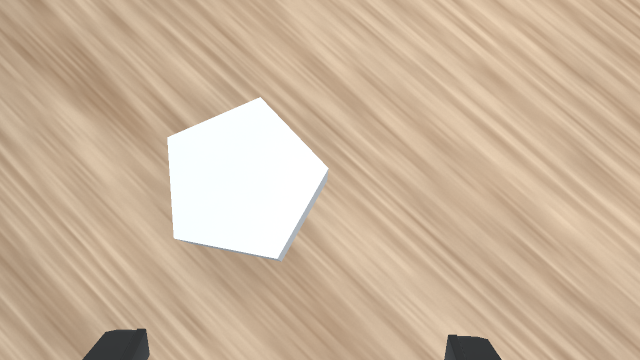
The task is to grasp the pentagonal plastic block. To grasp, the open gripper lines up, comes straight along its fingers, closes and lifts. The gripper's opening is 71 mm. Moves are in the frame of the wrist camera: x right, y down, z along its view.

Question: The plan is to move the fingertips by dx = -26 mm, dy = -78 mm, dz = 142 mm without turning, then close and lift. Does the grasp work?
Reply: No.

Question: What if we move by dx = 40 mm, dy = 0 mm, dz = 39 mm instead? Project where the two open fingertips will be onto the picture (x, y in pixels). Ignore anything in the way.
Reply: (316, 301) and (540, 306)

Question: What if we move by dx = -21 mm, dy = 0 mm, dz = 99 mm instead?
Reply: (178, 268) and (341, 271)

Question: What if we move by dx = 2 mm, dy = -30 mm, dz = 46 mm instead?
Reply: (201, 206) and (415, 210)

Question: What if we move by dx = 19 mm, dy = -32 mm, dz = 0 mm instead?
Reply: (229, 204) and (526, 210)

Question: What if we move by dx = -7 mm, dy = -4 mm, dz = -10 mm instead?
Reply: (101, 338) and (424, 344)
